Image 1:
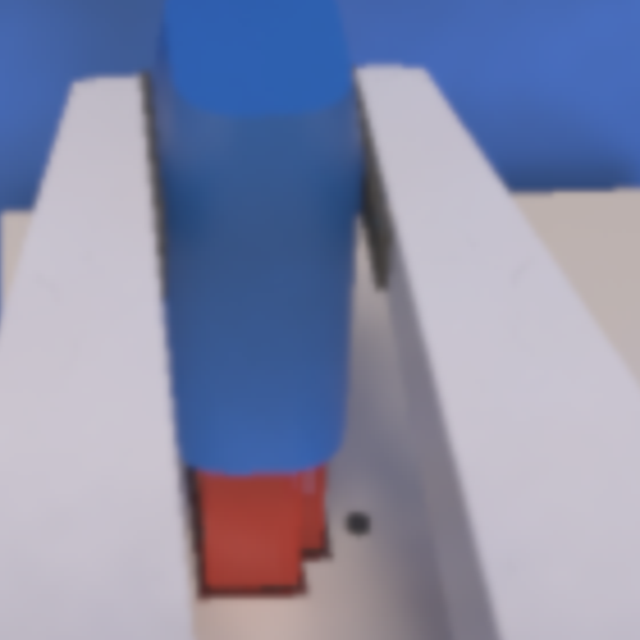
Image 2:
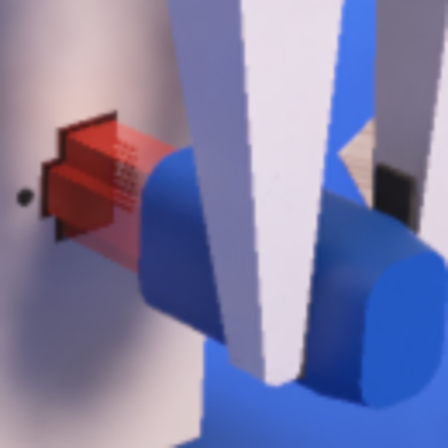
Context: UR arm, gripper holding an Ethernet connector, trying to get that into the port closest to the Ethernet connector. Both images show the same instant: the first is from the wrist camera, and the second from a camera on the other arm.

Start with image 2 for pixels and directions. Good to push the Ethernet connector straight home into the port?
Yes. It's lined up and straight, so slide it straight in.
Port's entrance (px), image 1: (244, 529)
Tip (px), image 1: (244, 527)
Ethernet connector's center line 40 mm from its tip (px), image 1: (254, 111)
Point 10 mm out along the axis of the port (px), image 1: (247, 437)
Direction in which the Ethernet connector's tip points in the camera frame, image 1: [0.07, 0.80, 0.59]
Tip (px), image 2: (86, 177)
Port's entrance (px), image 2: (86, 176)
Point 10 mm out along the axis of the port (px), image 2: (149, 207)
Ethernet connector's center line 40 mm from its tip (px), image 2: (360, 309)
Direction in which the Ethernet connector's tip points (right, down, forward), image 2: [-0.59, -0.34, 0.73]
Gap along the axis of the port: 0.2 mm
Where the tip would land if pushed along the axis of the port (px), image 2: (85, 176)
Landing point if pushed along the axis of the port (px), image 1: (244, 528)
